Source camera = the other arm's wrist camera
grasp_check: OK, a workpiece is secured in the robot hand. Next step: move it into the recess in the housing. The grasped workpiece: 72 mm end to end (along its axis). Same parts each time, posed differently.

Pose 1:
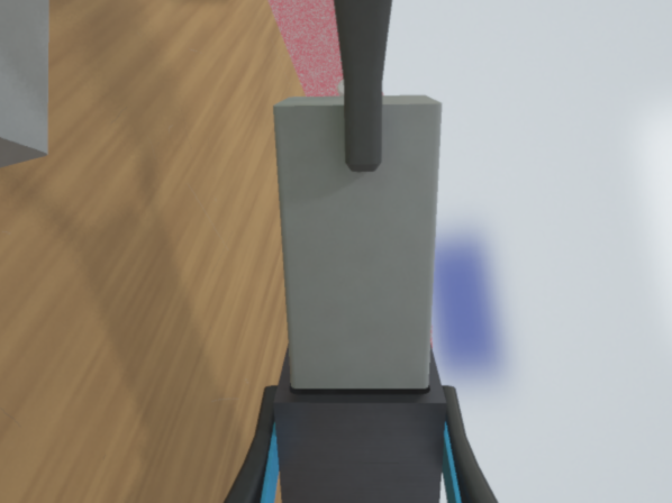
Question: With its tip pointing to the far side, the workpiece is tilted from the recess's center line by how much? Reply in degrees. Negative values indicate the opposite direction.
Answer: 0
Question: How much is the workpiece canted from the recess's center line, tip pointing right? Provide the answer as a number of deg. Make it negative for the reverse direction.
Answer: 0

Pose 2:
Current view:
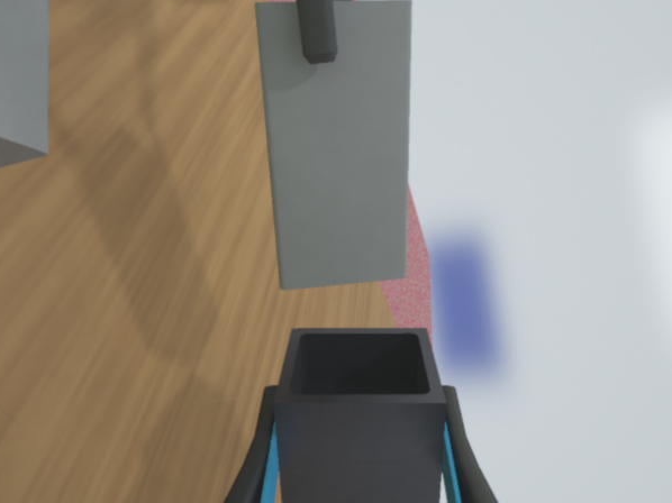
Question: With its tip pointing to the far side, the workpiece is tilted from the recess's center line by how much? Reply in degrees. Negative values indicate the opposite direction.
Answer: 2
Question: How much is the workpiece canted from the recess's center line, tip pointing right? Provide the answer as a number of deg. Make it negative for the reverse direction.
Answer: 1

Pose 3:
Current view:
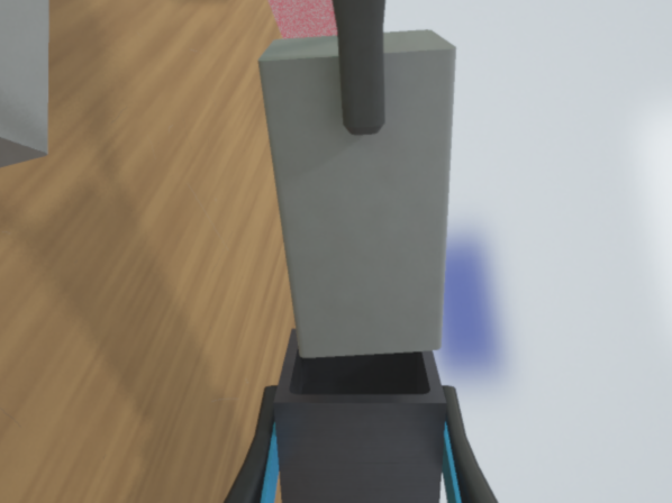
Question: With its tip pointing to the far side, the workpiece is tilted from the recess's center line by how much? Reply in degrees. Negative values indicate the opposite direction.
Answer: 10
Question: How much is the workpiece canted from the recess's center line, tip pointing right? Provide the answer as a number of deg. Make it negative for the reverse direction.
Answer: 2

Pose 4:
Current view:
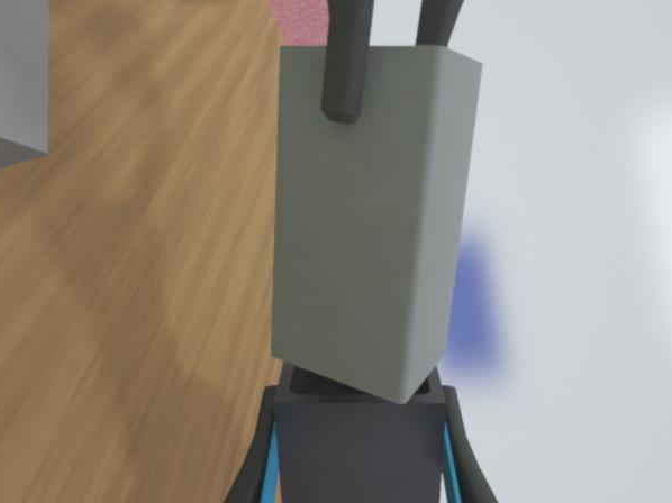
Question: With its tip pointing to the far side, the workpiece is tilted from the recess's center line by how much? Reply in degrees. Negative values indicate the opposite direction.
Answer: -5
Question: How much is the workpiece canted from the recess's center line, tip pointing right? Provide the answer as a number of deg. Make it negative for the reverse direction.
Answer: -5

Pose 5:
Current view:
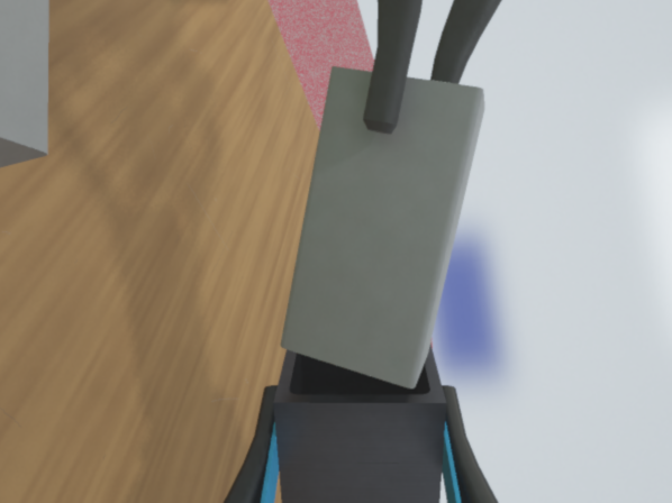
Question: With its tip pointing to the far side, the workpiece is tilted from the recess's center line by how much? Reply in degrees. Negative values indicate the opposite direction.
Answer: -11
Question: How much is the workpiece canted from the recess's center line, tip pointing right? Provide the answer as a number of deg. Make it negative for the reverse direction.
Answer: -12

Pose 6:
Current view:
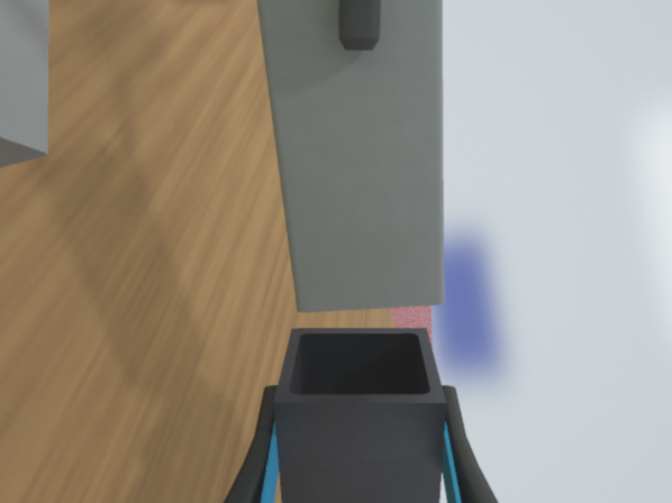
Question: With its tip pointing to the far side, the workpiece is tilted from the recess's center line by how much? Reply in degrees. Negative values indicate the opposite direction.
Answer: 1
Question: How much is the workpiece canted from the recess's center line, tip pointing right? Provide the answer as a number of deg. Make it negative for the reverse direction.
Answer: 3

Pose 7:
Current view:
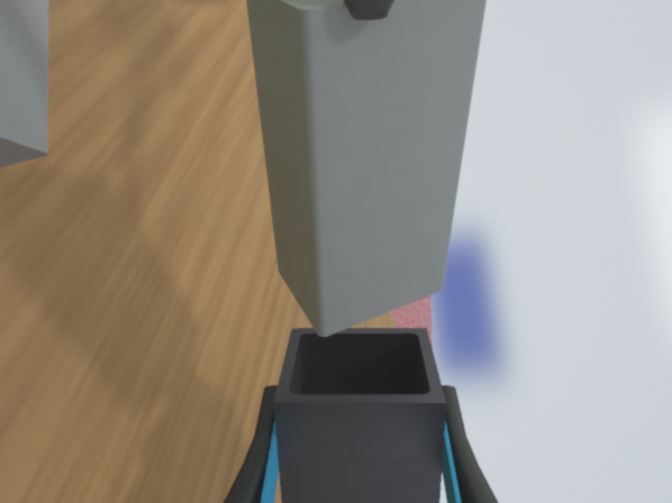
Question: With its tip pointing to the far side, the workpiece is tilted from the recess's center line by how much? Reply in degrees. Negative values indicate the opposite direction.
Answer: 17
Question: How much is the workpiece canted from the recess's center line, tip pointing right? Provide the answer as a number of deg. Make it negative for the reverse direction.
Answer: -1

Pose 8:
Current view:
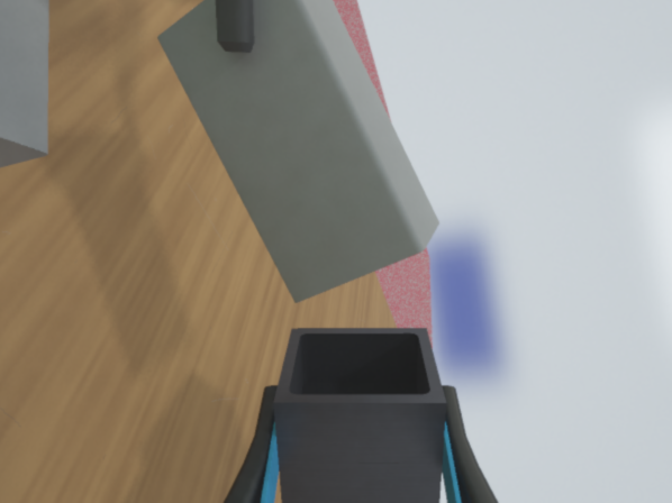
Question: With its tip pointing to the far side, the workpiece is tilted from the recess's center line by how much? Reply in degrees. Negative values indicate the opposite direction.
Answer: -13
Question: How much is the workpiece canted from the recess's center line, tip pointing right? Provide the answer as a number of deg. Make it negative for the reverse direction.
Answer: 26
